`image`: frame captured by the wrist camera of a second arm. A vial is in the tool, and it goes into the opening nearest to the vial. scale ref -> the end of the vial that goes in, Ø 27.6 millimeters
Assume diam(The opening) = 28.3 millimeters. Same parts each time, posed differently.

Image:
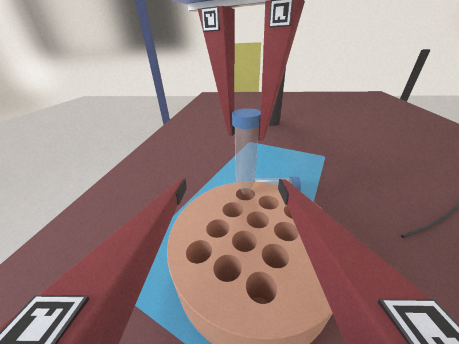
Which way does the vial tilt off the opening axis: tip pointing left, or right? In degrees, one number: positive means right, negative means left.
0

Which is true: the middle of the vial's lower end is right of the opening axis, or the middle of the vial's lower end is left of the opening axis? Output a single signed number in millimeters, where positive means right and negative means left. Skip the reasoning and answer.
0

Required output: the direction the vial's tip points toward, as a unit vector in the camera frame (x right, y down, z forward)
[0.03, 0.83, 0.56]

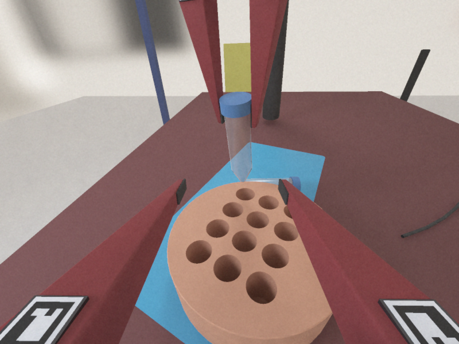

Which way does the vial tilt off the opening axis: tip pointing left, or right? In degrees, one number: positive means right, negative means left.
4

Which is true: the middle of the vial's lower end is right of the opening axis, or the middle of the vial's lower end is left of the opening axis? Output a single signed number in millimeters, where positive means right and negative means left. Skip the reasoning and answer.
-4

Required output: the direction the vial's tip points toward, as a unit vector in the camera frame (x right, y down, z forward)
[0.11, 0.73, 0.67]

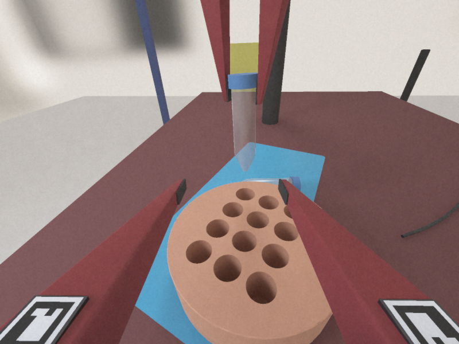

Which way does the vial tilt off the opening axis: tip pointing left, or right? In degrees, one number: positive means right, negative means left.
2

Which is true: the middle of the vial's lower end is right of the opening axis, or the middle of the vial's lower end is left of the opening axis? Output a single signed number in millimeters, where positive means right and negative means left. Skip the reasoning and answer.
0

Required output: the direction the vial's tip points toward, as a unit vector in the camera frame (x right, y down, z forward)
[0.06, 0.87, 0.50]

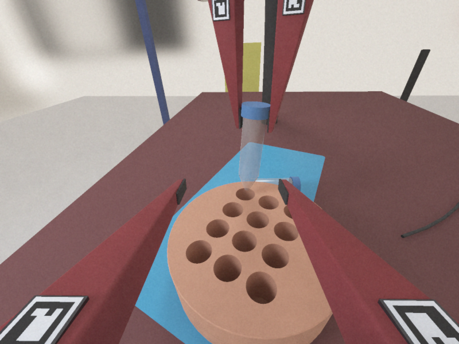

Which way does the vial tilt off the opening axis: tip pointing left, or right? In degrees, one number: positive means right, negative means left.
-4

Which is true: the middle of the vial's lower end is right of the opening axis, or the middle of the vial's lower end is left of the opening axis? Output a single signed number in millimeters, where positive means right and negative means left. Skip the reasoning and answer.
2

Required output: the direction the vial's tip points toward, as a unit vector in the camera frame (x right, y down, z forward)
[-0.04, 0.86, 0.51]

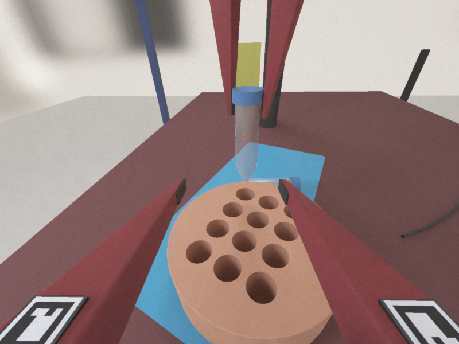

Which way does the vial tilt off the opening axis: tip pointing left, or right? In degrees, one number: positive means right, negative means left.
0

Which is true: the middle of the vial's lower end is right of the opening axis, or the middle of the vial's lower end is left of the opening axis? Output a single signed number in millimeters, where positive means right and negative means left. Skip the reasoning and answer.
1

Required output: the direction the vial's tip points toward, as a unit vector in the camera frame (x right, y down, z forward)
[0.03, 0.83, 0.56]

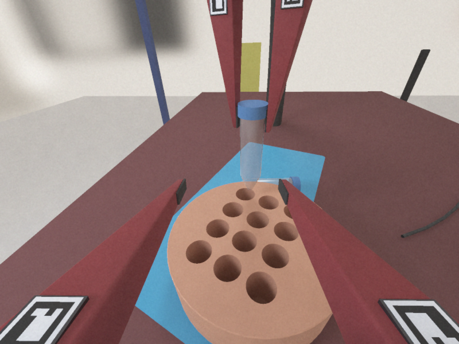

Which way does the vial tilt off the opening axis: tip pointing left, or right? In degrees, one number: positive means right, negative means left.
0

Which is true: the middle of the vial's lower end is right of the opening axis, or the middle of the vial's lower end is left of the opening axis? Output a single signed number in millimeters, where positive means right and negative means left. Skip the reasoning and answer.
7

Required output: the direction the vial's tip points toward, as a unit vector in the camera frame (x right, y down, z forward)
[0.03, 0.83, 0.56]

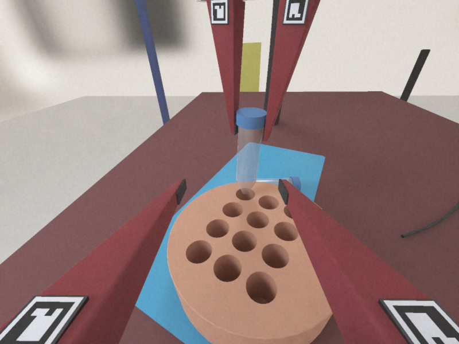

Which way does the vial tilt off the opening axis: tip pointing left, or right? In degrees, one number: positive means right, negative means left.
-3

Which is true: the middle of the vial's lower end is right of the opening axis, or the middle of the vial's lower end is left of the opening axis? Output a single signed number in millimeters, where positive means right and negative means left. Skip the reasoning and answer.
0

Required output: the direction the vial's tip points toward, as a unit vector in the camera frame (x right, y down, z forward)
[-0.01, 0.81, 0.59]

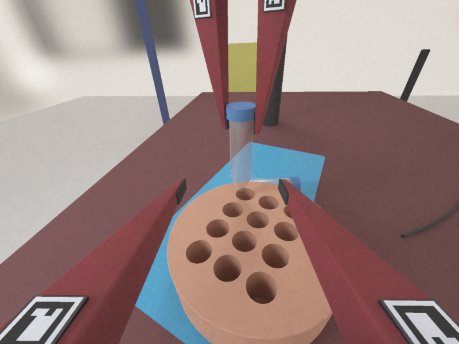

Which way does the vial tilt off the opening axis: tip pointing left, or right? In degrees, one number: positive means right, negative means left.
0

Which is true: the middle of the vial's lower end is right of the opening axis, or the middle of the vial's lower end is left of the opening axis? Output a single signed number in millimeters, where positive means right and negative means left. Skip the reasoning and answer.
-6

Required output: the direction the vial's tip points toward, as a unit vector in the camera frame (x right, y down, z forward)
[0.03, 0.83, 0.56]
